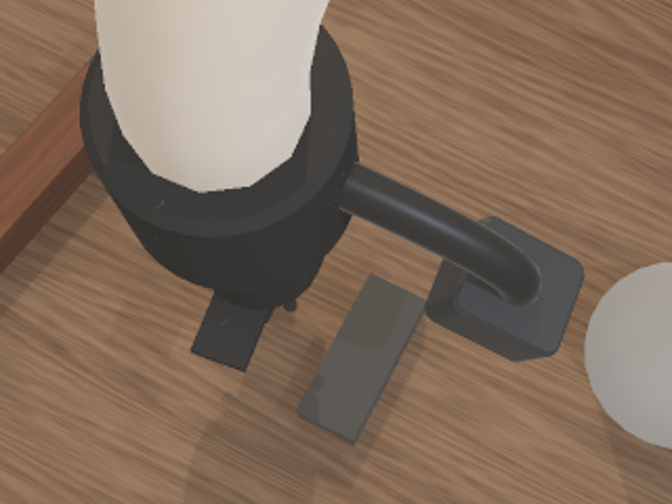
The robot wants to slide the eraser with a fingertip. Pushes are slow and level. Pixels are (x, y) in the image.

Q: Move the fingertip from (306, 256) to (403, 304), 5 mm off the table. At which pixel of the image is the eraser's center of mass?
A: (362, 358)

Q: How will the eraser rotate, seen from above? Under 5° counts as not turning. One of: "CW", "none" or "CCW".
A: CW
